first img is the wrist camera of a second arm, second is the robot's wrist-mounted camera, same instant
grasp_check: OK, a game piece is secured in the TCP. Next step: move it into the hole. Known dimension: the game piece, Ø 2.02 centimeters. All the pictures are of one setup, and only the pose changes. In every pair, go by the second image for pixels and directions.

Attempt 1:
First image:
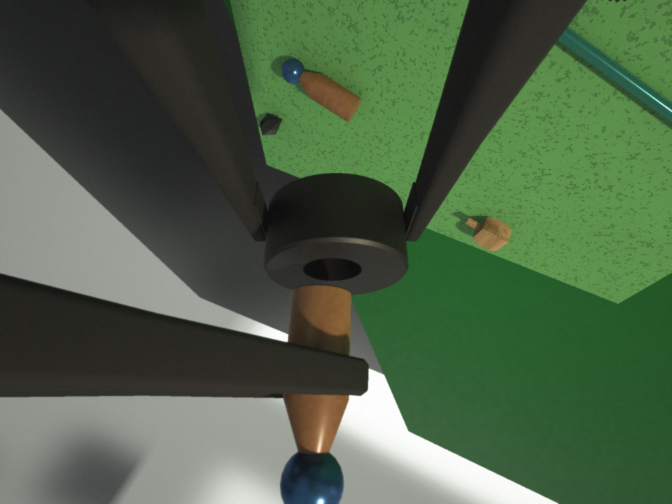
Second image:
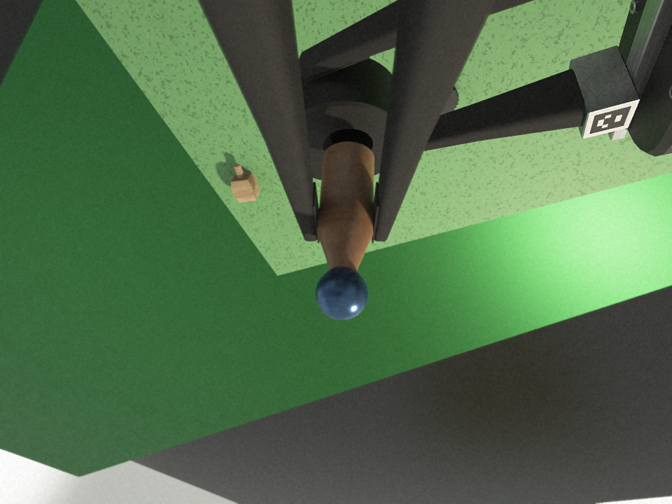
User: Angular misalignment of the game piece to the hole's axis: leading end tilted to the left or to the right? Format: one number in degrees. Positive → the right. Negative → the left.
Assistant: 4
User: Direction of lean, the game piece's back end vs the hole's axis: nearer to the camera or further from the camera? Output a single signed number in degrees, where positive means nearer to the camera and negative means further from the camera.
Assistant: 0
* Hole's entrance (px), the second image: (348, 145)

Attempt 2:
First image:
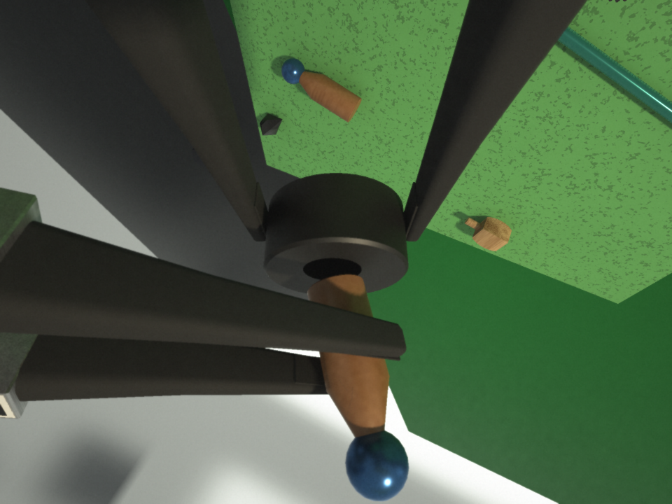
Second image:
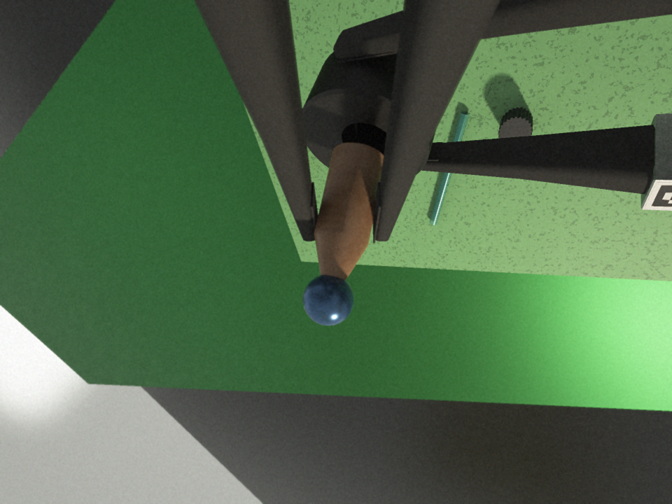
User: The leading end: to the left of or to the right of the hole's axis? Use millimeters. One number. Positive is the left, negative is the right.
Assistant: 1
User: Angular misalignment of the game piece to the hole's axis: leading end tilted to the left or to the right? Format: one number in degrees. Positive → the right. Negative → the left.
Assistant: -8
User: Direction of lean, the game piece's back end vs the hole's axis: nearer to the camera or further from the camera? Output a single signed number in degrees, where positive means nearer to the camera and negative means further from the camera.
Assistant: -10
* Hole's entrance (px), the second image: (367, 143)
